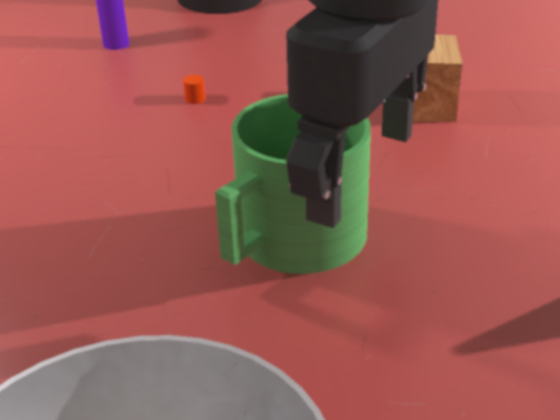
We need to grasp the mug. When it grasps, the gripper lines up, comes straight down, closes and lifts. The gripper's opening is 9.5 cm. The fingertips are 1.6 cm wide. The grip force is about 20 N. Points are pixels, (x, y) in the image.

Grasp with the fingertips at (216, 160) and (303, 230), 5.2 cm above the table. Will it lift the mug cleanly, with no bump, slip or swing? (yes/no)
yes
